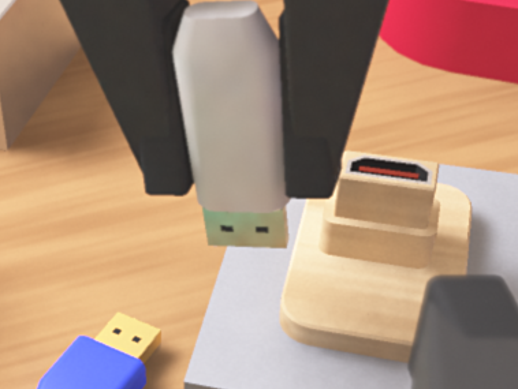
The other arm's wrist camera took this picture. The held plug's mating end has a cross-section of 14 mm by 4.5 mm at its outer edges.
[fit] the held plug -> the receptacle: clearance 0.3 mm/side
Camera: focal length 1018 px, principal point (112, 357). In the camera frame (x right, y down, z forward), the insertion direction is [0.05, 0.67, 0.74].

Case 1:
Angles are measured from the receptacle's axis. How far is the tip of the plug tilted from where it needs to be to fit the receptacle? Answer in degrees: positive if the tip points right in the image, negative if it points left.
+9°
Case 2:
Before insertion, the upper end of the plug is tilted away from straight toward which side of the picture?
Left
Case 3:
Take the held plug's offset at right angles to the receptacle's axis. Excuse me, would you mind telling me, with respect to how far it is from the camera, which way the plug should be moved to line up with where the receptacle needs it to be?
Farther from the camera
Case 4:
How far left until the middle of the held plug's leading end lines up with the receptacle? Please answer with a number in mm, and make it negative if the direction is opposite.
-23.5
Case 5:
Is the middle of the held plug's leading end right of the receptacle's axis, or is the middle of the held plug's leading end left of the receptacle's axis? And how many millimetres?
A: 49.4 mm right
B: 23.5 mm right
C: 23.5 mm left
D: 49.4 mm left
C
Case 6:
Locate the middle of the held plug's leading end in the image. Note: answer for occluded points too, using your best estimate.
(249, 240)
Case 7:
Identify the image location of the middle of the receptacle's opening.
(389, 168)
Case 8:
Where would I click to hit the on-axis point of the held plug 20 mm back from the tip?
(237, 145)
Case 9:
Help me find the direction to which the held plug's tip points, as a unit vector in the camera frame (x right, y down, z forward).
[0.19, 0.70, 0.69]
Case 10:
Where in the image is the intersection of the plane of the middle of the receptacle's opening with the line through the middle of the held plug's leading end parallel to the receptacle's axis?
(248, 252)
